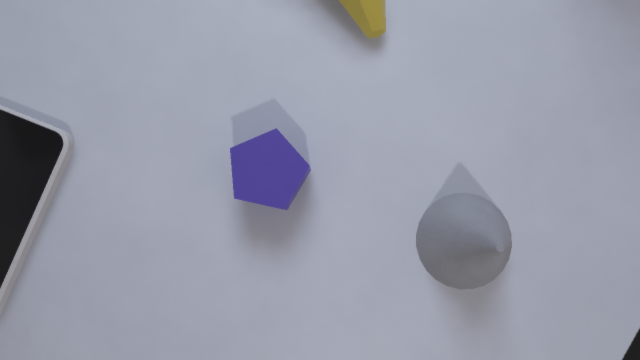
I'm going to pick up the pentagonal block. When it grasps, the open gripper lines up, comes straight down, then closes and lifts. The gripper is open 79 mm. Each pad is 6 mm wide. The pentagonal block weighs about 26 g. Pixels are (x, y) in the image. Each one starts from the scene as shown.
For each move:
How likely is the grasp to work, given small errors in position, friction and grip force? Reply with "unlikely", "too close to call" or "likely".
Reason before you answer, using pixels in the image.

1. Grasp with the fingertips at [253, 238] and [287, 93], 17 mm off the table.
Way in: clear.
The fingers overlap it by 7 mm from their tips.
Width at the pads: 39 mm
Once gripped, the pads press on it head-on.
Weight: about 26 g
Center of mass: [269, 172], 2 mm horizontally from the middle of where it's gripped
The pads can hold that.
Answer: likely

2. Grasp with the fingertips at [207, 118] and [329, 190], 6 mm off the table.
Way in: clear.
The fingers overlap it by 18 mm from their tips.
Width at the pads: 34 mm
Once gripped, the pads press on it about 20° from head-on.
Weight: about 26 g
Center of mass: [269, 172], 8 mm horizontally from the middle of where it's gripped
The pads can hold that.
Answer: likely

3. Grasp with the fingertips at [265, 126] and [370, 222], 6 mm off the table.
Way in: clear.
The fingers overlap it by 18 mm from their tips.
They only catch its edge, so the first finger pushes it aside.
Answer: unlikely

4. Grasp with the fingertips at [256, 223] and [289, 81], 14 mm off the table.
Way in: clear.
The fingers overlap it by 11 mm from their tips.
Width at the pads: 39 mm
Once gripped, the pads press on it head-on.
Weight: about 26 g
Center of mass: [269, 172], 3 mm horizontally from the middle of where it's gripped
The pads can hold that.
Answer: likely

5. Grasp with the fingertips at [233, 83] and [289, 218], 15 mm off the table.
Way in: clear.
The fingers overlap it by 10 mm from their tips.
Width at the pads: 39 mm
Once gripped, the pads press on it head-on.
Weight: about 26 g
Center of mass: [269, 172], 2 mm horizontally from the middle of where it's gripped
The pads can hold that.
Answer: likely

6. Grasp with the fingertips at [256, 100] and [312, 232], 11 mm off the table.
Way in: clear.
The fingers overlap it by 14 mm from their tips.
Width at the pads: 34 mm
Once gripped, the pads press on it about 20° from head-on.
Weight: about 26 g
Center of mass: [269, 172], 8 mm horizontally from the middle of where it's gripped
The pads can hold that.
Answer: likely

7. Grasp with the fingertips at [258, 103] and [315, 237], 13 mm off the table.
Way in: clear.
The fingers overlap it by 11 mm from their tips.
Width at the pads: 34 mm
Once gripped, the pads press on it about 20° from head-on.
Weight: about 26 g
Center of mass: [269, 172], 9 mm horizontally from the middle of where it's gripped
The pads can hold that.
Answer: likely
